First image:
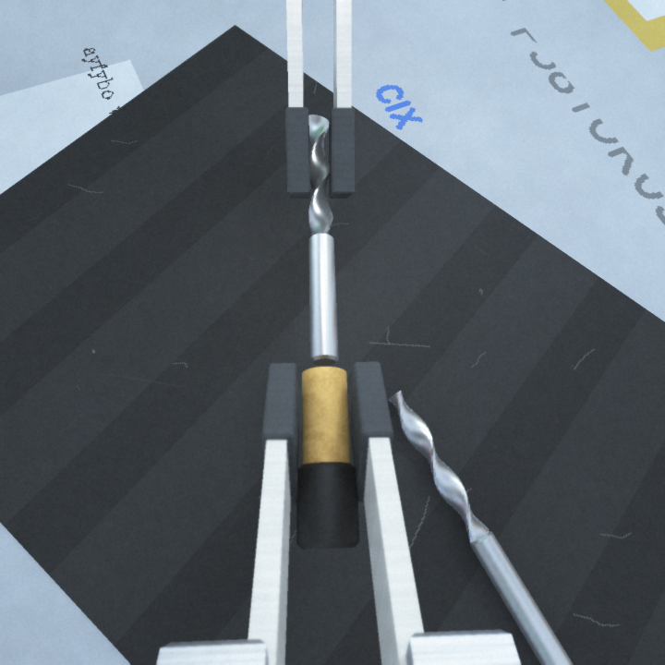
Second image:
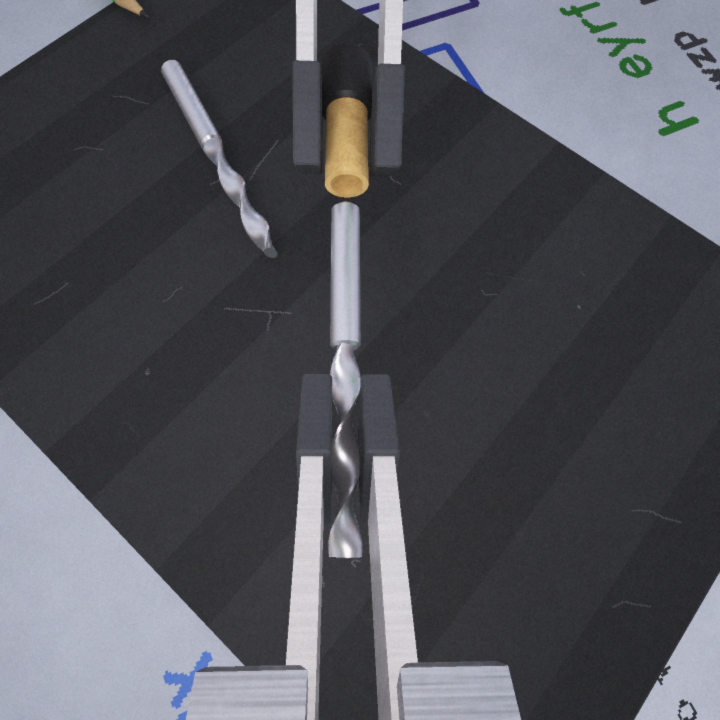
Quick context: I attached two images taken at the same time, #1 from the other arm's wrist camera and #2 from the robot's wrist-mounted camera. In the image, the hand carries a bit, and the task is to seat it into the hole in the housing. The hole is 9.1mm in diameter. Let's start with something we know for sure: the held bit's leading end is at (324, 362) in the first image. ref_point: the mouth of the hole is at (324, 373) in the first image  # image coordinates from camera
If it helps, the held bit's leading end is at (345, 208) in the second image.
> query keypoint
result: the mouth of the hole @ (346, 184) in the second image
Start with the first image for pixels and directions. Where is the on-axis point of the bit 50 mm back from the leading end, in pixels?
(320, 217)

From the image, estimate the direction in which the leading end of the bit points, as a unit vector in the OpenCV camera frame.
[0.03, 0.92, -0.39]

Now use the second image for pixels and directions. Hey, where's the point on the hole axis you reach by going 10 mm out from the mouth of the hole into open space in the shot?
(346, 215)

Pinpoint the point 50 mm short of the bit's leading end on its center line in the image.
(345, 378)

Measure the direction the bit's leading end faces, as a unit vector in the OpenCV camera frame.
[-0.01, -0.96, 0.29]

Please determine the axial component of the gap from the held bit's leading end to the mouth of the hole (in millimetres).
5 mm

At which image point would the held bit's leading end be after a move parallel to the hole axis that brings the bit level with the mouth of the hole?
(345, 193)

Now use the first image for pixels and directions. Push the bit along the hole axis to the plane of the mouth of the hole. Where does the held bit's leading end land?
(324, 378)

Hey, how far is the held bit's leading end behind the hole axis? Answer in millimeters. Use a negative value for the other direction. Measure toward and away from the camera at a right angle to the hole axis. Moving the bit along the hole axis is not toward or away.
4

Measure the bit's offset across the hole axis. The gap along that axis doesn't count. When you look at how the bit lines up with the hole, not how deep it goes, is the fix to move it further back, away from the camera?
No

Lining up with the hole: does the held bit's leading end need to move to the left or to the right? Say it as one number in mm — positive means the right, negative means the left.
0

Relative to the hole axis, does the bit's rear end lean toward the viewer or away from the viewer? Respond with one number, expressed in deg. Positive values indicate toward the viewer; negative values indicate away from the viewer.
0
